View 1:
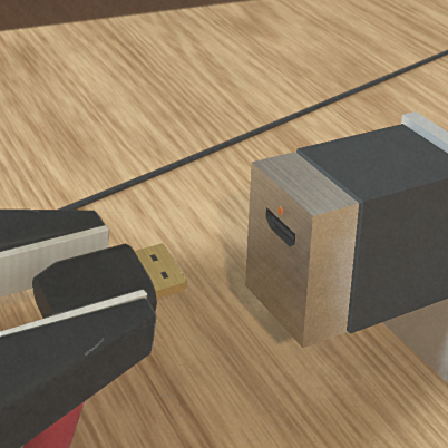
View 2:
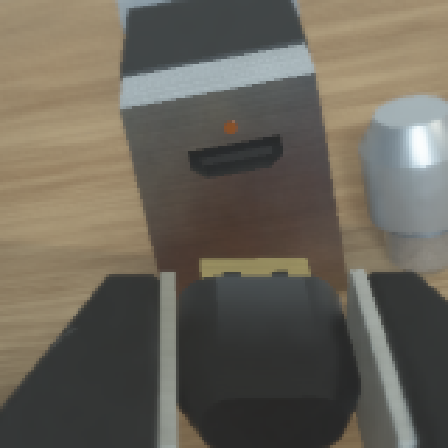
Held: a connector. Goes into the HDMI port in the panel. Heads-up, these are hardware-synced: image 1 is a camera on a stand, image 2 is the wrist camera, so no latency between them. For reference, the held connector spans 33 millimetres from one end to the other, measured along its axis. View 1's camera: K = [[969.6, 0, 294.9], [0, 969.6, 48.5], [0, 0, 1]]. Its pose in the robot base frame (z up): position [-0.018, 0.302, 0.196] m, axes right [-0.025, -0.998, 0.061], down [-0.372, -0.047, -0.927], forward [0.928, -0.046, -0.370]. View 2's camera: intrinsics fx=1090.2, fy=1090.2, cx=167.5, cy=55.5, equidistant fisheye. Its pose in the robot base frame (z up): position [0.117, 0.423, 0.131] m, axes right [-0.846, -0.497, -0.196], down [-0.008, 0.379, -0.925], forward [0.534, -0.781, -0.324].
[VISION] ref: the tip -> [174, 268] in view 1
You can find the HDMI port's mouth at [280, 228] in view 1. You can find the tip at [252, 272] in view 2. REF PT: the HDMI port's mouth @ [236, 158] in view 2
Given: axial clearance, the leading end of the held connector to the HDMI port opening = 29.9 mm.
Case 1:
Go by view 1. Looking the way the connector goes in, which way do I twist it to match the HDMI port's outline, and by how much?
Counterclockwise, 11°

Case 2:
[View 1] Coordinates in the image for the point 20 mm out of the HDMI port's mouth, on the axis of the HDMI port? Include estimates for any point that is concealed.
[211, 248]

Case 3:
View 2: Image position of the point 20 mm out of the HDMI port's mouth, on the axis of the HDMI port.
[245, 218]

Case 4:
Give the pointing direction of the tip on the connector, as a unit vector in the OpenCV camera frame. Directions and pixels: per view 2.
[0.00, -0.33, 0.94]

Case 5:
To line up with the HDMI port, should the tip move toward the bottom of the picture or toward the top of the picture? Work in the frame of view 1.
Up

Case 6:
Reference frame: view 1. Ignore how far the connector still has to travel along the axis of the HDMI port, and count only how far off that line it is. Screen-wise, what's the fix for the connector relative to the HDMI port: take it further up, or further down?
Take it further up on the screen.

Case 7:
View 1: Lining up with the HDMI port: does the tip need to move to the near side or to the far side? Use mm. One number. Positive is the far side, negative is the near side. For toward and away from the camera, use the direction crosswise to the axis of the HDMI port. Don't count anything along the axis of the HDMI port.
-2

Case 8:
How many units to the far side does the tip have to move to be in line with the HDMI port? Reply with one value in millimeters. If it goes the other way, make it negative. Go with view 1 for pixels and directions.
-2

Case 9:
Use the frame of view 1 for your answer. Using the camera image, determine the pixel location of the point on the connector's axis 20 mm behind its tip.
[96, 290]

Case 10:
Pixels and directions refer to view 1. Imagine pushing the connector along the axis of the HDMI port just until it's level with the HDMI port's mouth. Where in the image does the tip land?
[279, 238]

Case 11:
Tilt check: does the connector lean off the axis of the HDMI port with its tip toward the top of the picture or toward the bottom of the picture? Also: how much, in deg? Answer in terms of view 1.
0 degrees

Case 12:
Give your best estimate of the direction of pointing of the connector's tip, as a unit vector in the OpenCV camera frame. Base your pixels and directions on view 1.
[0.85, -0.15, 0.51]

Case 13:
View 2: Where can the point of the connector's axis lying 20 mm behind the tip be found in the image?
[264, 358]

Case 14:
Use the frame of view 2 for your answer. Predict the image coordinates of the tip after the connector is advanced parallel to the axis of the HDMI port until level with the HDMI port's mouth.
[239, 174]

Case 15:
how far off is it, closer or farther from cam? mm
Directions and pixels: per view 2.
farther, 3 mm

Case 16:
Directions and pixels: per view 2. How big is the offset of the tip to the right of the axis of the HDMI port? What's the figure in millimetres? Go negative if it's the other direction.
0
